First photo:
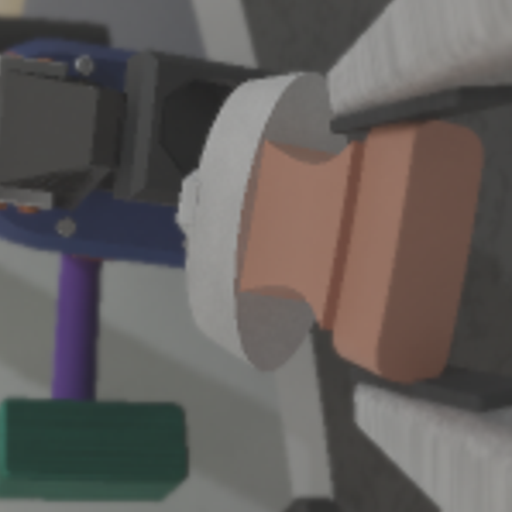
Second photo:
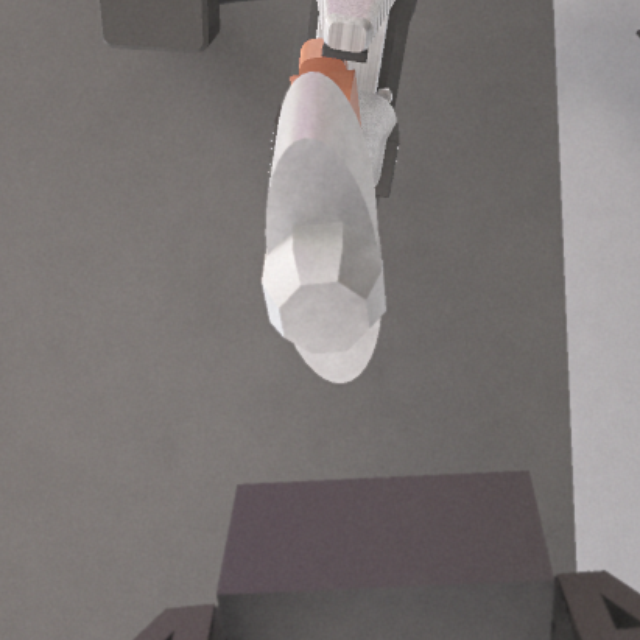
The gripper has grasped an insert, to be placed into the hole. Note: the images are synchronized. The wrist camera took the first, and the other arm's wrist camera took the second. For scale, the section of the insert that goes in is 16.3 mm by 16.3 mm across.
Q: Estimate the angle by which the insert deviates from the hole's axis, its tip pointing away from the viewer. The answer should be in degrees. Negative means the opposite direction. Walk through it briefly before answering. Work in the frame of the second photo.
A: Tip at [324, 319]
50 mm back along its center line: [328, 153]
If it were straight, that would be at [337, 170]
The difference has a component of 17.3 px toward the viewer
At about 5.14 px/mm, that's 17.3 / 5.14 = 3.4 mm
Its tail end leans asin(3.4 / 50) = 4° that way, so its tip points away from the viewer
So: 4

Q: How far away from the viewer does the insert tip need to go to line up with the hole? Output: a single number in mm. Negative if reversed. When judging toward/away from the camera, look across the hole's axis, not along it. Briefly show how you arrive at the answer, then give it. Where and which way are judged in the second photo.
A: The second photo: tip at [324, 319], hole at [385, 564]
The first photo: tip at [216, 206], hole at [209, 128]
Let g be the gap along the axis, d the offset away from the second photo's camera, and s the offset to the right in the second photo
s ≈ -8.4 mm
In the second photo it looks 31.1 mm out along the axis: 0.76 g - 0.65 d - 0.04 s = 31.1
In the first photo it looks 13.1 mm across the axis (down is positive): -0.97 d + 0.25 s = 13.1
Solving: g = 27.1 mm, d = -15.7 mm
So: 15.7

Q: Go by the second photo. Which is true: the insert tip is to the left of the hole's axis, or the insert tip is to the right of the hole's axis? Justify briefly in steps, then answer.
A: Tip at [324, 319], hole at [385, 564]
Gap along the axis ≈ 27.1 mm
Pushed straight in, it lands at [312, 460]
Its miss has a component of 76.5 px to the left
Scale that way ≈ 9.13 px/mm
Offset = 76.5 / 9.13 = 8.4 mm
So: Left

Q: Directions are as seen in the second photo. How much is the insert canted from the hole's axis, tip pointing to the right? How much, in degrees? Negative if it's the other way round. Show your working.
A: Tip at [324, 319]
50 mm back along its center line: [328, 153]
If it were straight, that would be at [337, 170]
The difference has a component of 8.9 px to the left
At about 5.49 px/mm, that's 8.9 / 5.49 = 1.6 mm
Its tail end leans asin(1.6 / 50) = 2° that way, so its tip points to the right
So: 2
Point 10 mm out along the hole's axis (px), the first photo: [227, 124]
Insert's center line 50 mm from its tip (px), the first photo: [339, 233]
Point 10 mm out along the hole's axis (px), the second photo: [384, 501]
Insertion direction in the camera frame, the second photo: [-0.01, 0.53, -0.85]
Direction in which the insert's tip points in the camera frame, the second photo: [0.03, 0.58, -0.81]
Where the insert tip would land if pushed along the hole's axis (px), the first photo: [168, 206]

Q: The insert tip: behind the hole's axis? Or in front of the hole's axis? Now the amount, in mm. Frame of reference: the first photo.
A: In front, 10.7 mm

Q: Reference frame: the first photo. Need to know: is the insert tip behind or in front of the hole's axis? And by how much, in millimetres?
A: In front, 10.7 mm
